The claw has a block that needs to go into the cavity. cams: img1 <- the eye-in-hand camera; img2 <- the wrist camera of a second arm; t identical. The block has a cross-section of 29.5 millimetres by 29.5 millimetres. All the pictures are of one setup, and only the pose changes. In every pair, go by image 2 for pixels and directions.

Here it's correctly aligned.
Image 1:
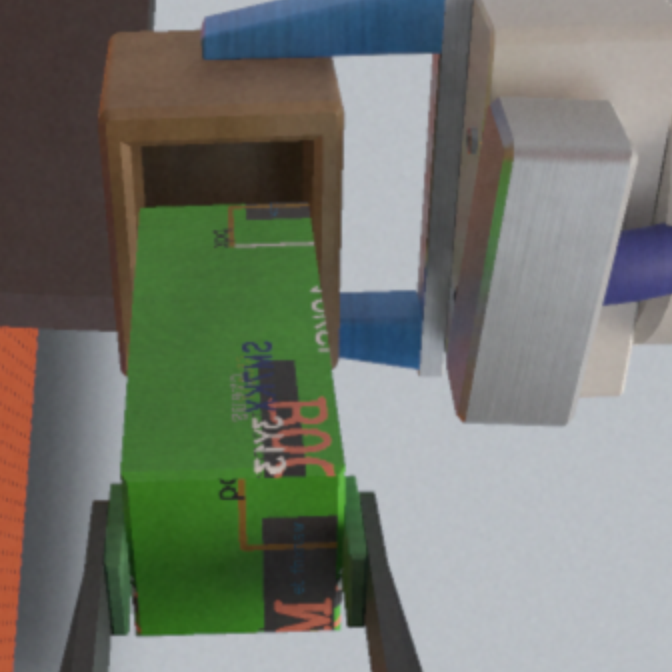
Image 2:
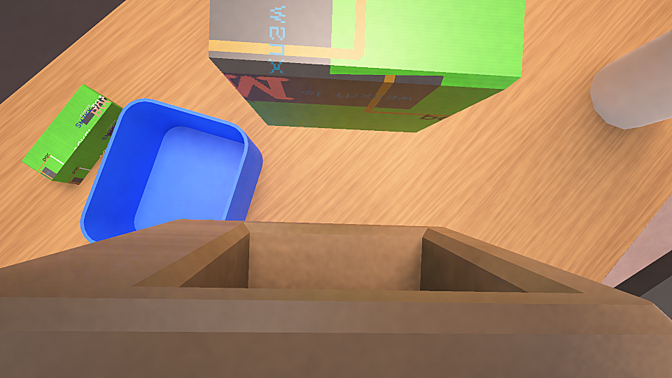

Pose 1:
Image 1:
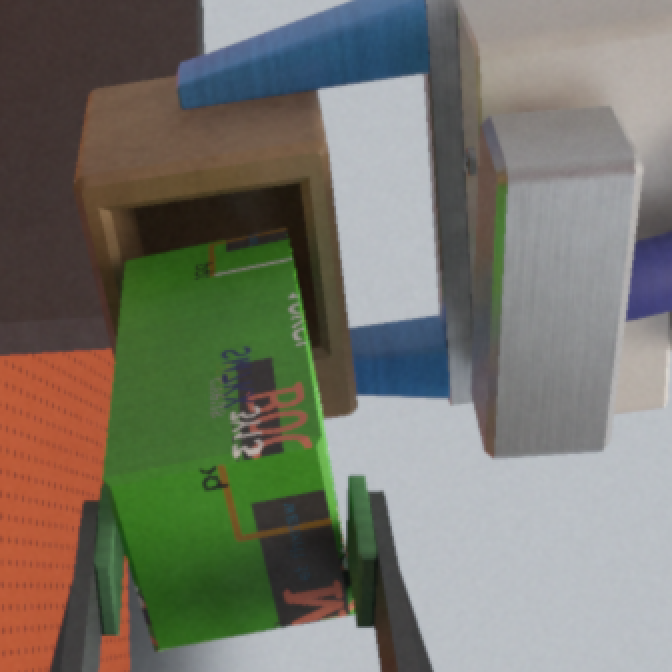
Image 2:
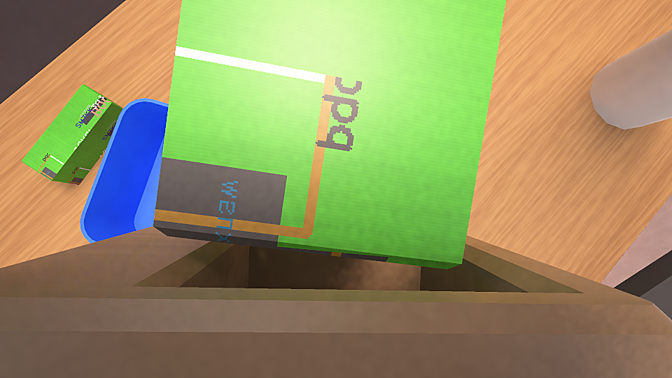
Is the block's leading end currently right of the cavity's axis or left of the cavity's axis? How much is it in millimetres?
5.2 mm left

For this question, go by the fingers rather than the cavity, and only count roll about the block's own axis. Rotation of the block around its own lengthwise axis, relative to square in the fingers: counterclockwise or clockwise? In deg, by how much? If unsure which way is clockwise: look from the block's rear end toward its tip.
10° counterclockwise

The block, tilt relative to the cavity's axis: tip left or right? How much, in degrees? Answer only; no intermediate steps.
6° left
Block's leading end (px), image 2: x=310, y=228
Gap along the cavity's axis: 2.1 mm

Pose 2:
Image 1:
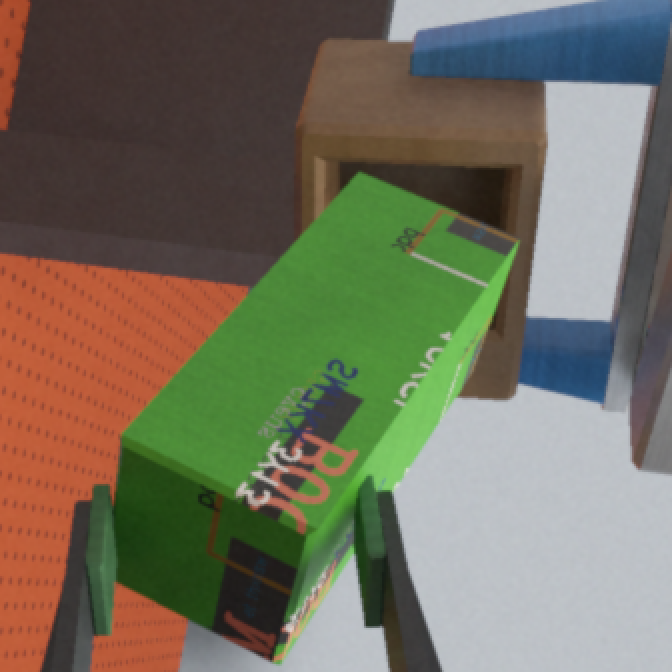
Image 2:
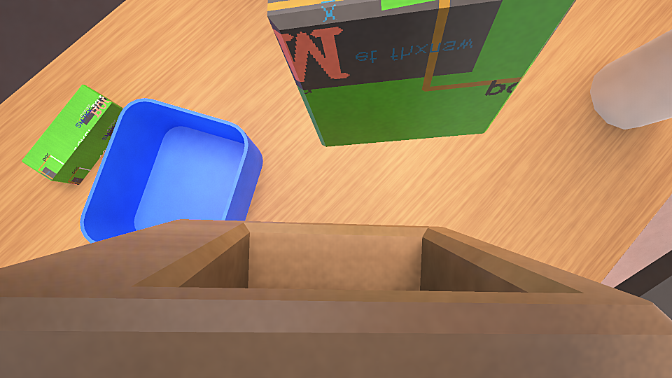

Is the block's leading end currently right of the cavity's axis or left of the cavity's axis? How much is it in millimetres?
7.8 mm right

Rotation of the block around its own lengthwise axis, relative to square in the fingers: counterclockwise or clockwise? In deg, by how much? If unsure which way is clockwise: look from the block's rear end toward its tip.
11° clockwise

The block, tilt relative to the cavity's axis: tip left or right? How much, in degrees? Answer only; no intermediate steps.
6° right
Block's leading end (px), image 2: x=409, y=95
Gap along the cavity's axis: 20.8 mm

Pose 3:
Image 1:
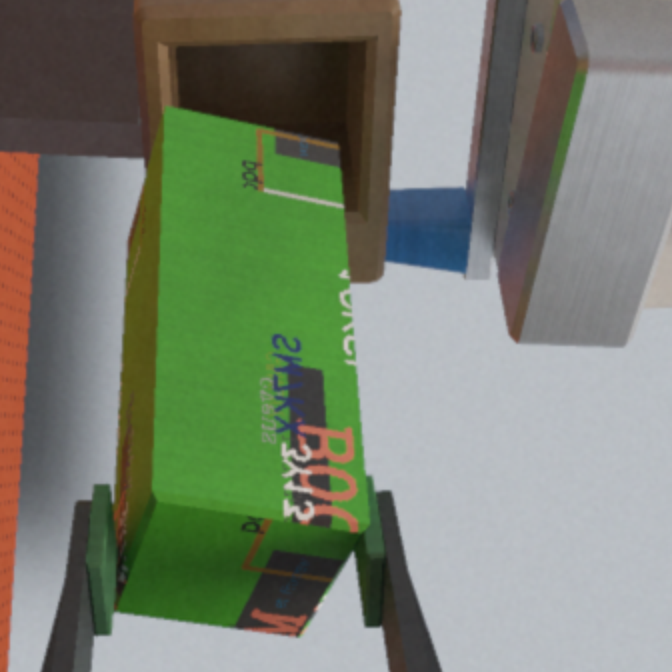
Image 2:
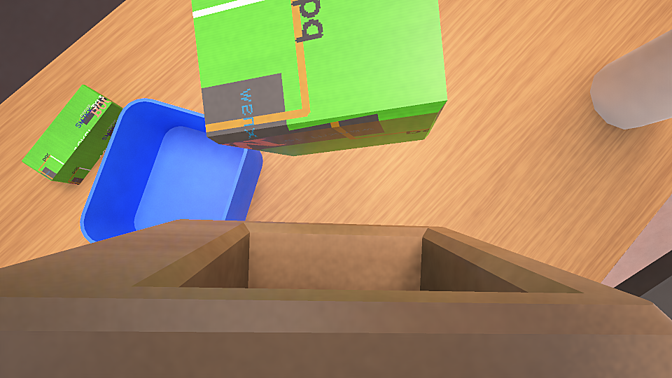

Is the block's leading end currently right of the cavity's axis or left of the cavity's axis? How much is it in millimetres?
1.2 mm left

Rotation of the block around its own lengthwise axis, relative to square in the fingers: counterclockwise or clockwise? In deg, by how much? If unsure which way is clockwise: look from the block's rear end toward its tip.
16° clockwise

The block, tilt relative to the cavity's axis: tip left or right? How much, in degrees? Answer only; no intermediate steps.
8° right
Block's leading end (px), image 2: x=342, y=141
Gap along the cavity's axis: 15.4 mm

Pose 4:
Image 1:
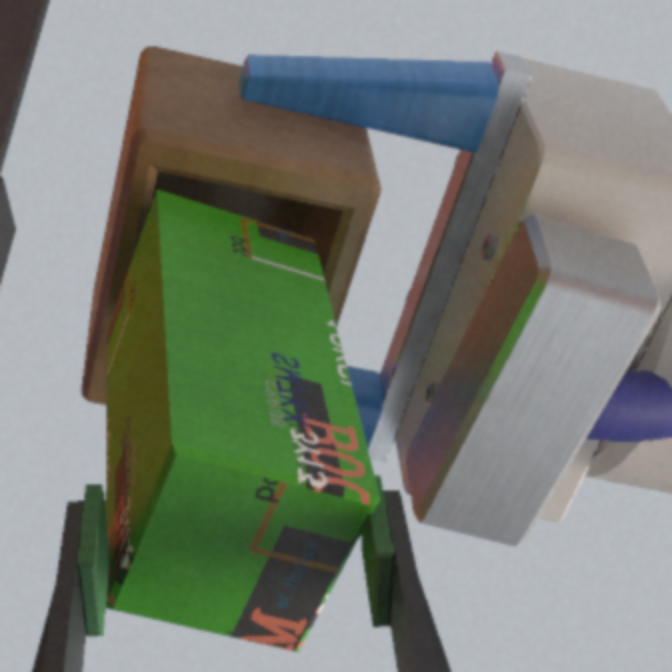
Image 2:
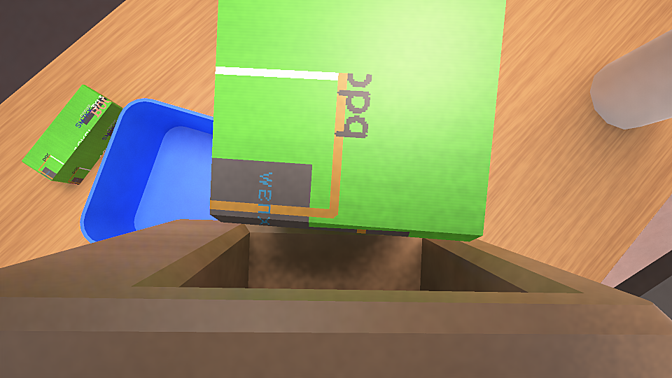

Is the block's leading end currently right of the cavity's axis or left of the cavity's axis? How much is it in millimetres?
0.3 mm left

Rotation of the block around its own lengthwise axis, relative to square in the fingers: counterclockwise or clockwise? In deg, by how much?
22° clockwise

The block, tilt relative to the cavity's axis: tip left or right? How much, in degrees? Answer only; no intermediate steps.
2° left
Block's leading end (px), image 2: x=345, y=214
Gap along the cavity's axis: 3.8 mm

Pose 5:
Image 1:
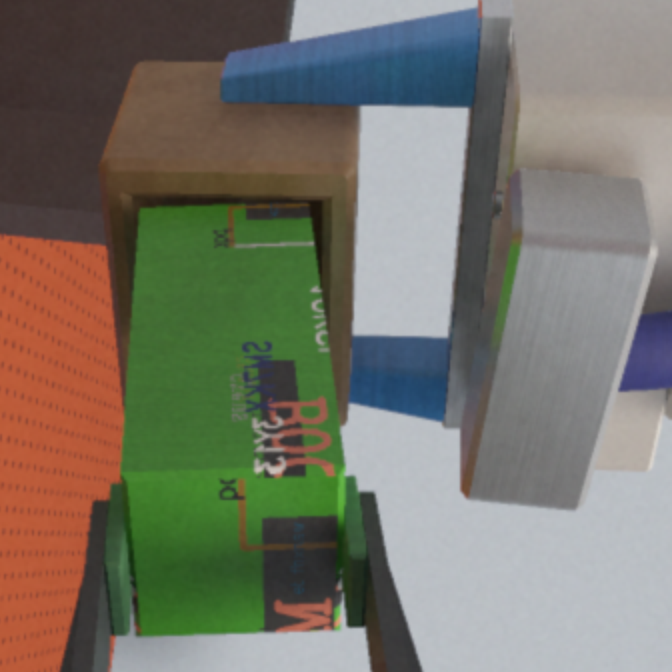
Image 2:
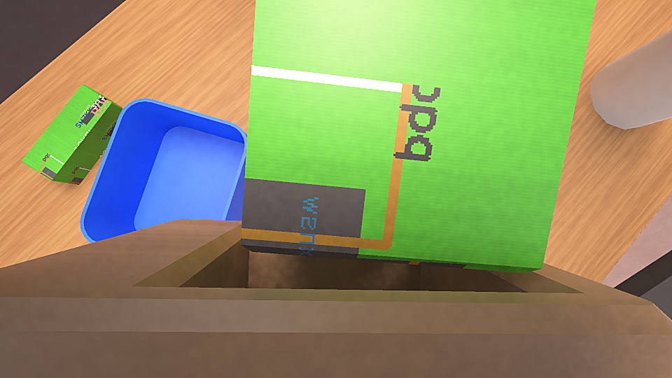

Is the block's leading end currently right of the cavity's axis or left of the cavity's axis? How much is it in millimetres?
3.3 mm right

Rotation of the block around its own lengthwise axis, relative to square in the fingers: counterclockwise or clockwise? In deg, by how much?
0°

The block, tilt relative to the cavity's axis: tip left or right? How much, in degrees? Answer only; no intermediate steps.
4° left
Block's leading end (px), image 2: x=370, y=226
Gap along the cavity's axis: 2.5 mm
